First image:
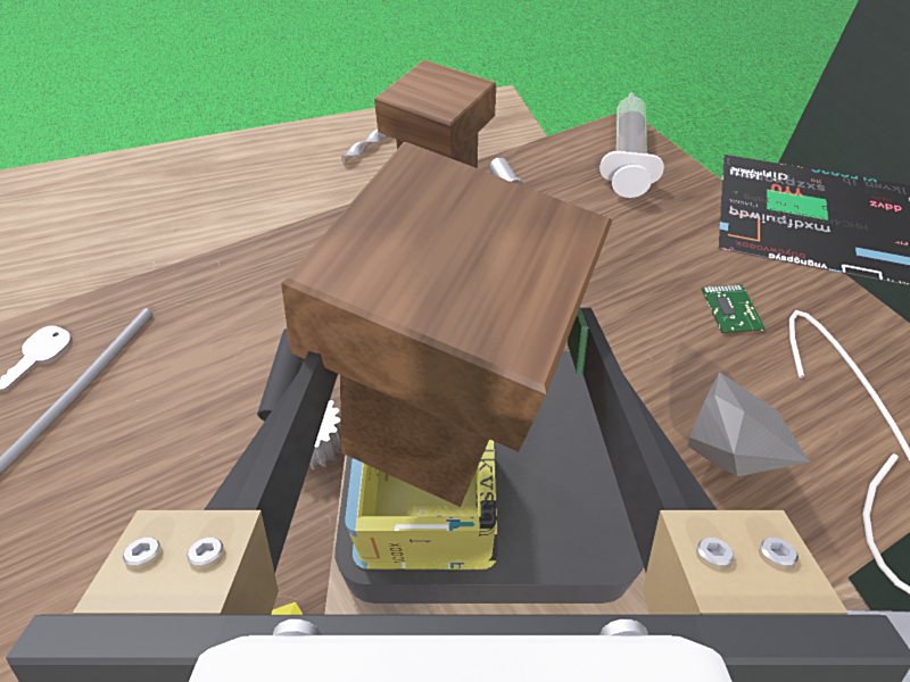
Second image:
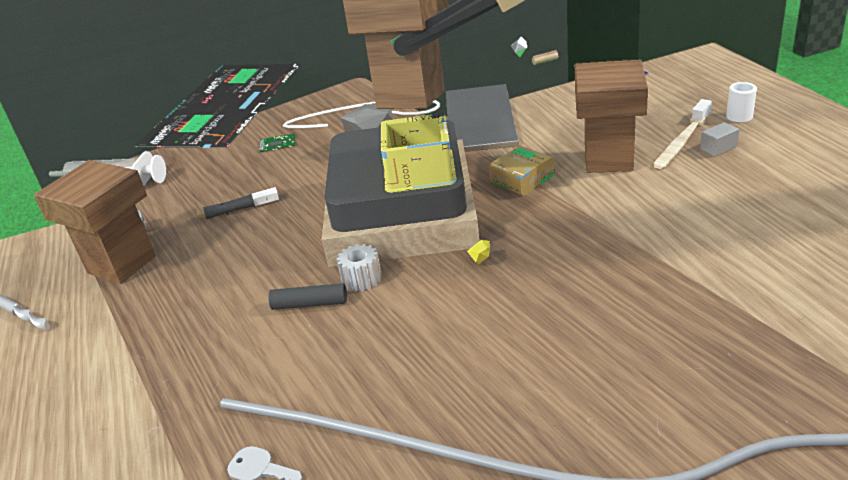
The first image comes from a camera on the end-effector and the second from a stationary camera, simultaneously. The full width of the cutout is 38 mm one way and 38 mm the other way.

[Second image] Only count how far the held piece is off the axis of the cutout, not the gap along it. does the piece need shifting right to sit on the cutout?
no

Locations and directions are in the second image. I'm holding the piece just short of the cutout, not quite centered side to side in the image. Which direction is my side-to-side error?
Rightward.

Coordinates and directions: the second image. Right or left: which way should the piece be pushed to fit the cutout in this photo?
It should be pushed to the left.

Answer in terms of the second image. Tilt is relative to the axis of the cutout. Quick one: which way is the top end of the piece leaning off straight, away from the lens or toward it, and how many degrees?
Away from the lens, 8.3°

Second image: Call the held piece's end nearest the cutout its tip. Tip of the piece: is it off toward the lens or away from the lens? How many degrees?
Toward the lens, 8.3°

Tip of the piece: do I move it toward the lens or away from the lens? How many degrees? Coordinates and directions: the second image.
Away from the lens, 8.3°

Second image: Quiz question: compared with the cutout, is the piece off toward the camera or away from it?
Away from it

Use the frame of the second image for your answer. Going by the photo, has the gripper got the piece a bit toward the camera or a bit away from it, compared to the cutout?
A bit away from the camera, 2.3 mm.
